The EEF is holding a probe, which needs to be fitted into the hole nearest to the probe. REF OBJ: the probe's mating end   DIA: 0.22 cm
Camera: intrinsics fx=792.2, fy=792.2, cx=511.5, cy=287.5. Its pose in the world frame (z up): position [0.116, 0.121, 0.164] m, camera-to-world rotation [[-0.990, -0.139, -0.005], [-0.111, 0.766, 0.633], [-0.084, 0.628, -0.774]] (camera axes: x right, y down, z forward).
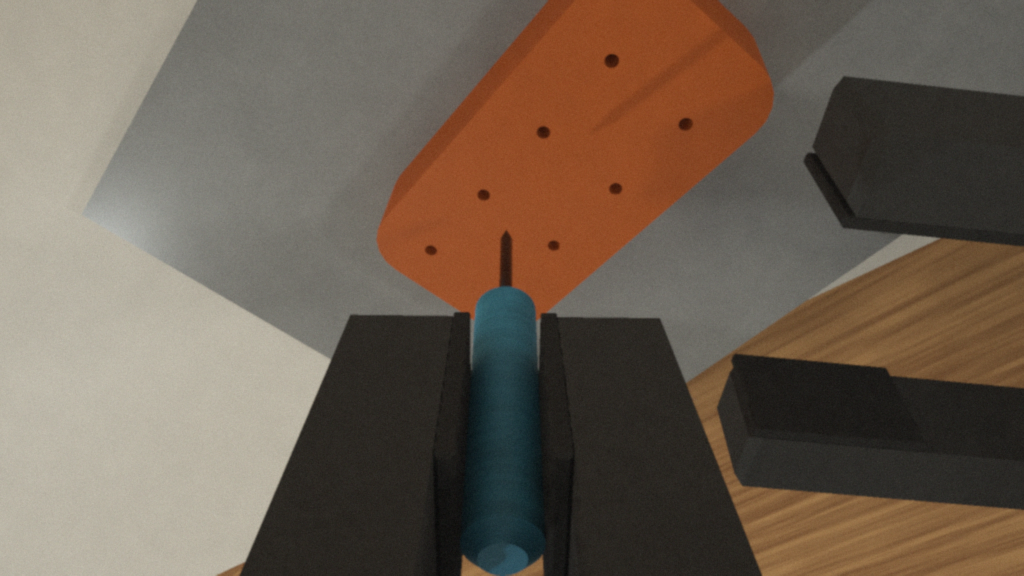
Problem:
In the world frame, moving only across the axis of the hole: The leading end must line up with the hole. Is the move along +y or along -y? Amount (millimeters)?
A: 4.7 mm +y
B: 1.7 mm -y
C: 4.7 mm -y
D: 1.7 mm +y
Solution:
D
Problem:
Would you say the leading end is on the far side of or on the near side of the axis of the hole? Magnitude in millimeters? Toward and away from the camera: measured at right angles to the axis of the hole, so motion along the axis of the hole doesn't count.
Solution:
near side, 2.0 mm
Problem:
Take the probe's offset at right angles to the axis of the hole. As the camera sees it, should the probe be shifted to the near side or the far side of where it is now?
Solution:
the far side
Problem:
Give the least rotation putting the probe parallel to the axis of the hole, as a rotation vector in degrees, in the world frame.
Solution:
[-6, 4, 0]
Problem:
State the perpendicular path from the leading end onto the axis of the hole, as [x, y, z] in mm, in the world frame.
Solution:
[5.6, 1.7, 0.0]
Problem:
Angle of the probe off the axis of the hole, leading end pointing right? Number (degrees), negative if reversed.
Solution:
-4
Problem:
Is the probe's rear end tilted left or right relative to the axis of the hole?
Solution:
right
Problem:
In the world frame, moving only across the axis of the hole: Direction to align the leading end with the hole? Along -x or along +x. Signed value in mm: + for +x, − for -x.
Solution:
5.6
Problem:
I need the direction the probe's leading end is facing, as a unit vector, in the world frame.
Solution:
[0.07, 0.10, -0.99]
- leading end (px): (506, 230)
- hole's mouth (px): (483, 195)
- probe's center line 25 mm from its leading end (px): (505, 309)
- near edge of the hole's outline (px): (484, 189)
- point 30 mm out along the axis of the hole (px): (464, 289)
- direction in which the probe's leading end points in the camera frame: [0.00, -0.56, 0.83]
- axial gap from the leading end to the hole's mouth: 13.6 mm
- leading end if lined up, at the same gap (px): (475, 234)
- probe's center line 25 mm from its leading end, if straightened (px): (492, 319)
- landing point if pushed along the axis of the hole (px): (512, 191)
